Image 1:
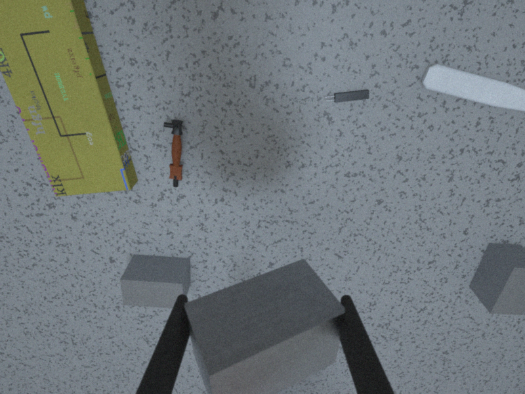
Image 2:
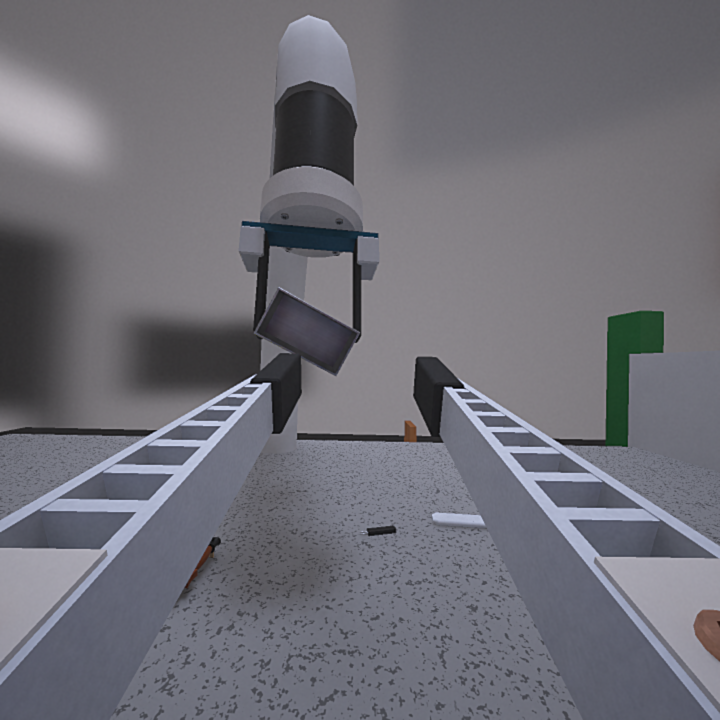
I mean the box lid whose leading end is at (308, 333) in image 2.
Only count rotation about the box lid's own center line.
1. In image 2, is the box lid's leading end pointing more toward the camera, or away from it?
Toward

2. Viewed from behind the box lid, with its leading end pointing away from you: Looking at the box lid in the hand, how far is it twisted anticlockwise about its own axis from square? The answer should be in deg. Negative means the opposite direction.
+26

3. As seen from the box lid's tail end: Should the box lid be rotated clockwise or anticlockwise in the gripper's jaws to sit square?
Clockwise
